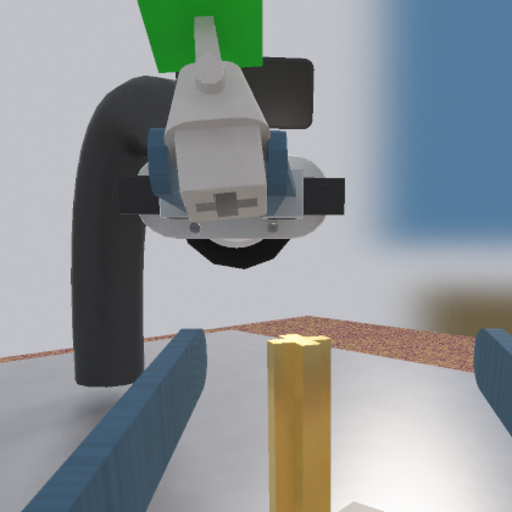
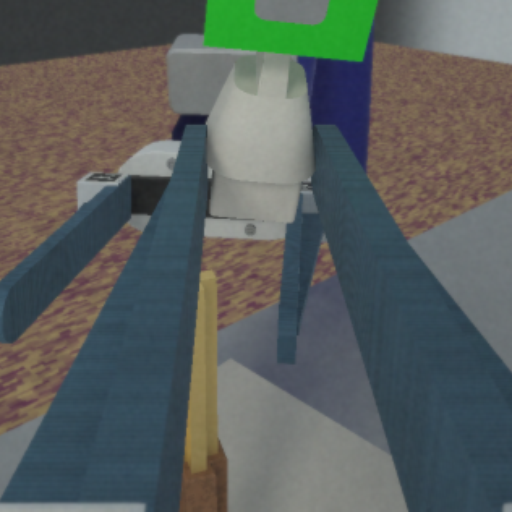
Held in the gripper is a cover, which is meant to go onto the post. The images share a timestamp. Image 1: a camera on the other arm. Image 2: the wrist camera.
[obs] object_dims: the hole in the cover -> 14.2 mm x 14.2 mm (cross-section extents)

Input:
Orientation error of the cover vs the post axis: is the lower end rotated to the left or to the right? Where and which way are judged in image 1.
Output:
Right
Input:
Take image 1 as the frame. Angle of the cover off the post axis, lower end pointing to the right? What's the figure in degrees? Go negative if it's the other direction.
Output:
6
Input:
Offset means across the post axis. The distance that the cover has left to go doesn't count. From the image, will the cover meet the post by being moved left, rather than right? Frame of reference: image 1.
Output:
No
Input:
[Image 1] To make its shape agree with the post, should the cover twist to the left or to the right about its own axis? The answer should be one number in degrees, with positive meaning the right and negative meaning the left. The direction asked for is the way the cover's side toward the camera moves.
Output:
18
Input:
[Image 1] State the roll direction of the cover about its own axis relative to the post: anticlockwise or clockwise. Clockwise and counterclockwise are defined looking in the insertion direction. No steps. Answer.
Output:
Clockwise
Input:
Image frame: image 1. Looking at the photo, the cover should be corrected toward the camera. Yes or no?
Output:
Yes
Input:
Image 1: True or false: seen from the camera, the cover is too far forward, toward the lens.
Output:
False
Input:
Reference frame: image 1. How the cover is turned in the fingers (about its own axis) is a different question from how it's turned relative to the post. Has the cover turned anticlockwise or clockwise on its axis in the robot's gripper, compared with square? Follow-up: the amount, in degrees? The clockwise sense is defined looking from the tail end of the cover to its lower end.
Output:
1° clockwise
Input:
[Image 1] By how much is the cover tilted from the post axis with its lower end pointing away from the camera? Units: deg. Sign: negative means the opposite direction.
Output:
-18
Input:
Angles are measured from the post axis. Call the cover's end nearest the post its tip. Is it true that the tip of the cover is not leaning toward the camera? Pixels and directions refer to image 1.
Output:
No
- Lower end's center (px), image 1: (226, 205)
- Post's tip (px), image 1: (299, 339)
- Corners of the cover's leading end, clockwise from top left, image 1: (179, 192), (267, 184), (266, 215), (190, 223)
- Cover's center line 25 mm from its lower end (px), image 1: (214, 105)
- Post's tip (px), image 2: (189, 277)
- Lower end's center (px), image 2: (251, 191)
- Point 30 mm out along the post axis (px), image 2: (187, 169)
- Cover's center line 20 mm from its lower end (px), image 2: (263, 120)
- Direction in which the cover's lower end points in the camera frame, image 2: [-0.10, 0.81, 0.57]
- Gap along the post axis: 29.3 mm
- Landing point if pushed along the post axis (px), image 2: (250, 305)
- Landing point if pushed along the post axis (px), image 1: (229, 331)
